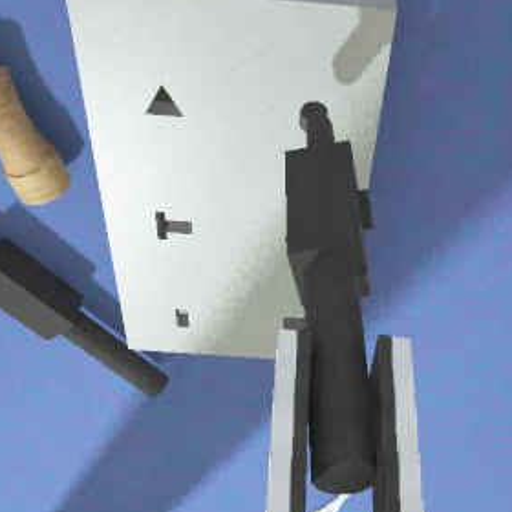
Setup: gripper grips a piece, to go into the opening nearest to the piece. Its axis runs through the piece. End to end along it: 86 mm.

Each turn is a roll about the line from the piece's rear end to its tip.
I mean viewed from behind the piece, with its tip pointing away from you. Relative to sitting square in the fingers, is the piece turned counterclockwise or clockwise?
Counterclockwise
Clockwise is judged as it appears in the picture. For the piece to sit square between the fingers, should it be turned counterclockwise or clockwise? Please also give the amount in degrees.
Clockwise, 15°
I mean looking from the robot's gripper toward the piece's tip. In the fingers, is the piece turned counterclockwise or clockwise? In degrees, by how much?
Counterclockwise, 15°
